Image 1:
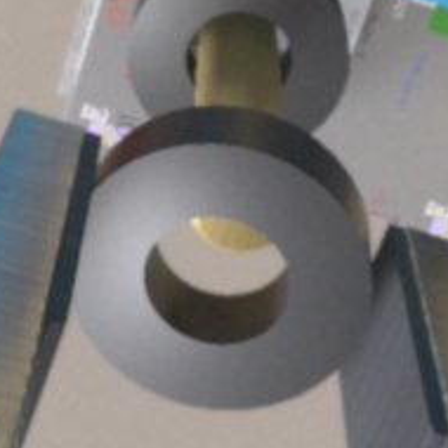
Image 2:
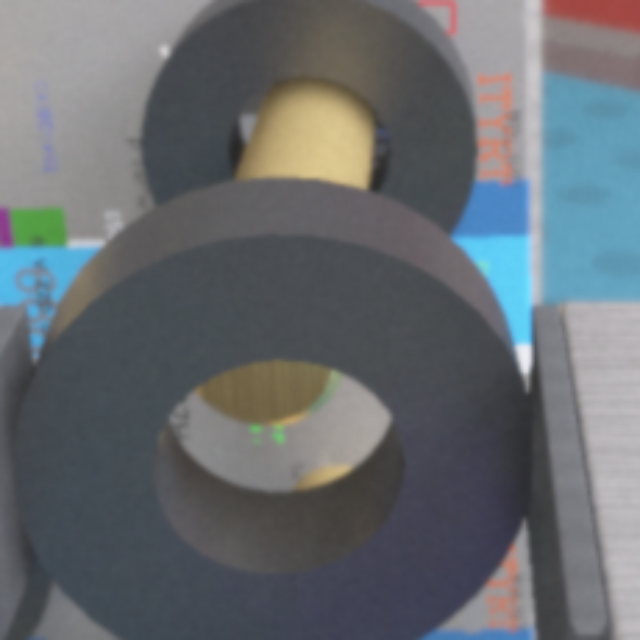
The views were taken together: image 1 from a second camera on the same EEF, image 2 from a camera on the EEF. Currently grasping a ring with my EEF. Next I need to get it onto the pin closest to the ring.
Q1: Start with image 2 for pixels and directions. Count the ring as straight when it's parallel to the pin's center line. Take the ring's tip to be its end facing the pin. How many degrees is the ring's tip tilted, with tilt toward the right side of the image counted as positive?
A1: -5°

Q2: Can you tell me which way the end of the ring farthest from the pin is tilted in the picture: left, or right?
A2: Right

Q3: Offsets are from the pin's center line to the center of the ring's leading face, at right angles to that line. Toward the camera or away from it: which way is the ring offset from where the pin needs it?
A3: Toward

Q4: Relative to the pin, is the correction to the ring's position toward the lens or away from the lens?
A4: Away from the lens

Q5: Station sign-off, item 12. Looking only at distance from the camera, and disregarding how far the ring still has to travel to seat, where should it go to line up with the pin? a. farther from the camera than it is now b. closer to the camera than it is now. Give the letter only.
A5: a

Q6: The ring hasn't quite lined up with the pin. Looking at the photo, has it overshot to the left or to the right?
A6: It has overshot to the right.

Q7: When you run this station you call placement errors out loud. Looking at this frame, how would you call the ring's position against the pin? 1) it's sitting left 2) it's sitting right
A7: 2
